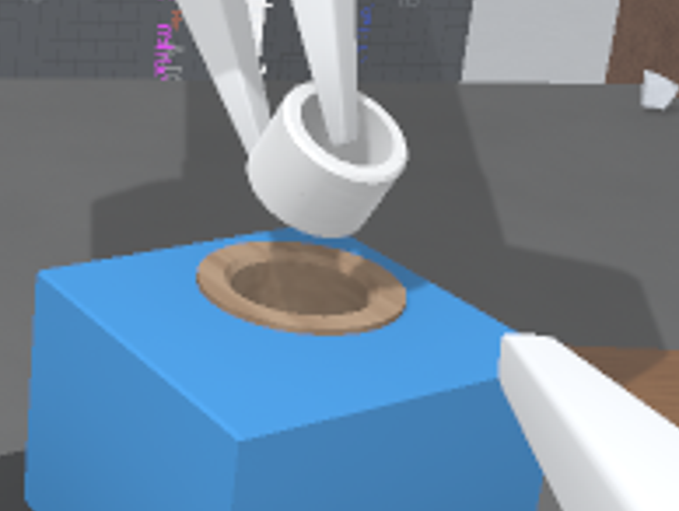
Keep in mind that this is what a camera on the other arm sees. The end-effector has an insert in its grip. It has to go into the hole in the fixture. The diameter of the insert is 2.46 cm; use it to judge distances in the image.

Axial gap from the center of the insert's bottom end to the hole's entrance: 14.6 mm
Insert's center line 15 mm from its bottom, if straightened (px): (316, 110)
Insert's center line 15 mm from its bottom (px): (343, 133)
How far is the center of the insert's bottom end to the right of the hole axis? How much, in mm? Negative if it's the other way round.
-0.8
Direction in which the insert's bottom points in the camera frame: [-0.30, 0.67, 0.68]
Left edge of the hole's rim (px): (231, 272)
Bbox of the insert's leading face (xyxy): [247, 137, 367, 237]
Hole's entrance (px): (300, 281)
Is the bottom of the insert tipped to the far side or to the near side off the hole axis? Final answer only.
Far side
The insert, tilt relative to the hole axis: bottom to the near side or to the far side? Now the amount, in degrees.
Far side, 22°
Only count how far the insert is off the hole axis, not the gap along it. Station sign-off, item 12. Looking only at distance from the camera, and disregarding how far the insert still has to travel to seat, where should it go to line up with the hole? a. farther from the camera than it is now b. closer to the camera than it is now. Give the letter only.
b
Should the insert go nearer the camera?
Yes
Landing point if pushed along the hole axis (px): (299, 257)
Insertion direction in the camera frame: [-0.04, 0.94, 0.33]
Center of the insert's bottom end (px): (307, 186)
